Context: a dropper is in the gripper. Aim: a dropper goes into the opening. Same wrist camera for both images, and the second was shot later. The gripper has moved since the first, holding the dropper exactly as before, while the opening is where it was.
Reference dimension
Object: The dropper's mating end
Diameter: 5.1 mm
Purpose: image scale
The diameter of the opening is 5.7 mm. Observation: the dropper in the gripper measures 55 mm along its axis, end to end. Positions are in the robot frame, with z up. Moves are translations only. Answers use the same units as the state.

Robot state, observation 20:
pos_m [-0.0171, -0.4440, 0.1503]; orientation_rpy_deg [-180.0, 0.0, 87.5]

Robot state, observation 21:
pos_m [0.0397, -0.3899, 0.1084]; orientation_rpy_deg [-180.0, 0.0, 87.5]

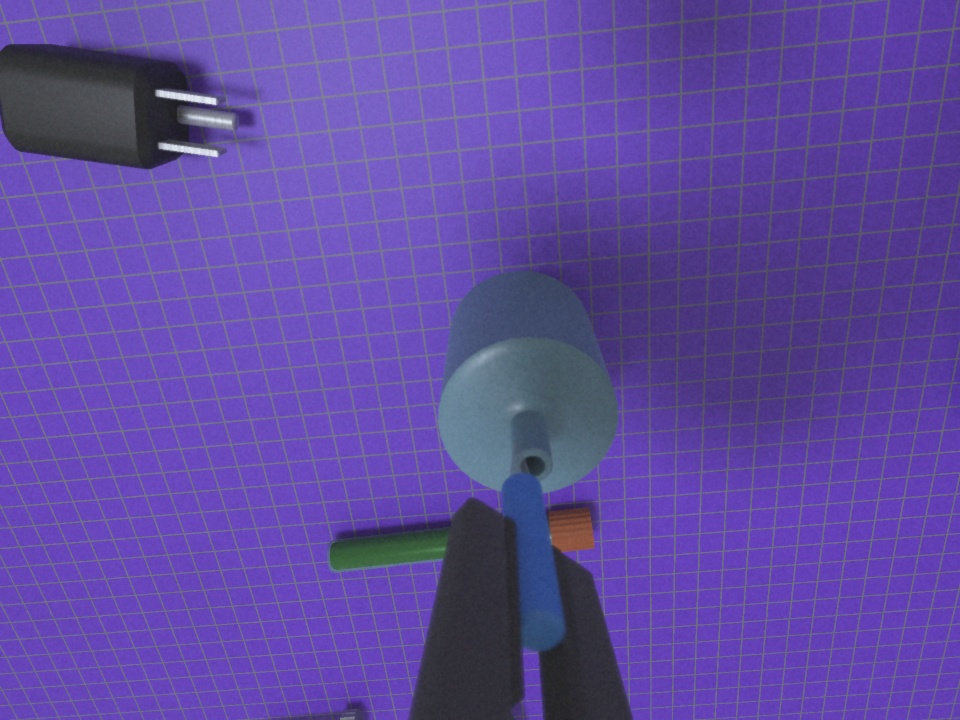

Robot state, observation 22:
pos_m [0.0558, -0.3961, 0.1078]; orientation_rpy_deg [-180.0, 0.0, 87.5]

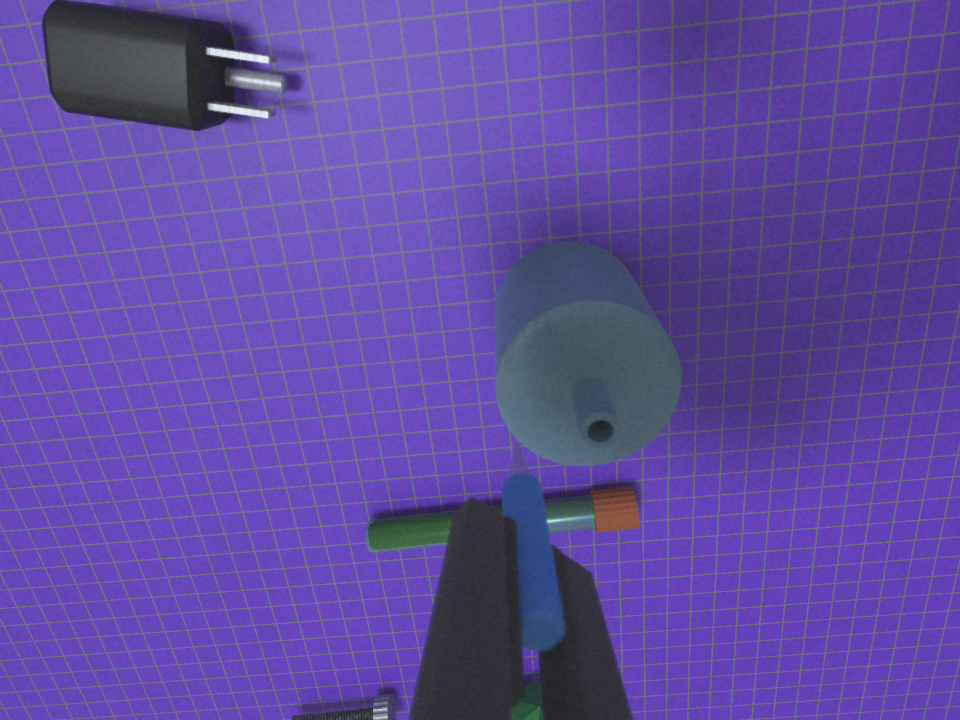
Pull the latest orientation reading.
[-180.0, 0.0, 87.5]
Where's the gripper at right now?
[0.0558, -0.3961, 0.1078]
